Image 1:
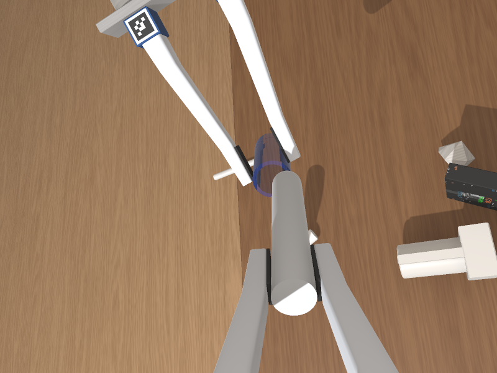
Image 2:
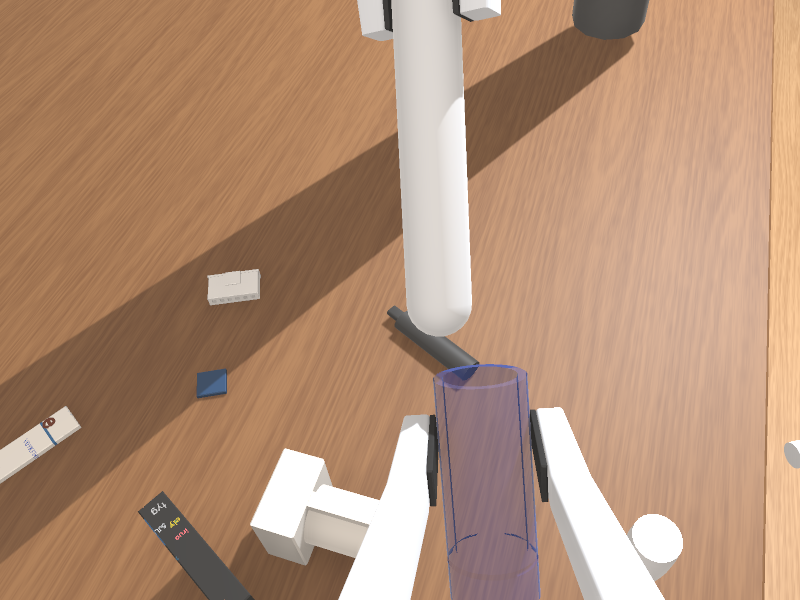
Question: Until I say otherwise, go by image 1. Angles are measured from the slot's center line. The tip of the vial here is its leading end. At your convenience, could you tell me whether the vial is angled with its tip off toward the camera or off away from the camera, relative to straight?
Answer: Toward
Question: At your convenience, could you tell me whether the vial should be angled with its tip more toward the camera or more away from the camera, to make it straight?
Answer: Away
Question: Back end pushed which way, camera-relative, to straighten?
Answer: Toward the camera.
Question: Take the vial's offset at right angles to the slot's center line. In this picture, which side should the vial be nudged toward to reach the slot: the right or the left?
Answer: It should be nudged toward the left.
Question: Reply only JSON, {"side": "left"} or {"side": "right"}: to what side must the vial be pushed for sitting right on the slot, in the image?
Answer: {"side": "left"}
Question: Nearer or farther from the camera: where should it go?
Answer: farther
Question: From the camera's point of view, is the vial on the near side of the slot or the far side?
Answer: The near side.
